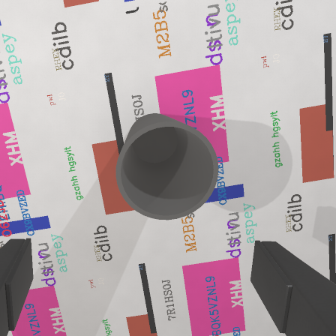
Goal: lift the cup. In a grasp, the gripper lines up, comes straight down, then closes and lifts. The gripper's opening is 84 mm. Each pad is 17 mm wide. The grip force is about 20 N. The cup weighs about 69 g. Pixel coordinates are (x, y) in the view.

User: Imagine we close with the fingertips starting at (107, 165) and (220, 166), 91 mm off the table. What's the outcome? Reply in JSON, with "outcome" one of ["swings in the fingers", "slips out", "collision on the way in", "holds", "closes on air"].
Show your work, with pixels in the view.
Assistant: Way in: clear.
The fingers overlap it by 18 mm from their tips.
Width at the pads: 71 mm
Once gripped, the pads press on it head-on.
Weight: about 69 g
Center of mass: (159, 153), 1 mm horizontally from the middle of where it's gripped
The pads can hold that.
Answer: {"outcome": "holds"}
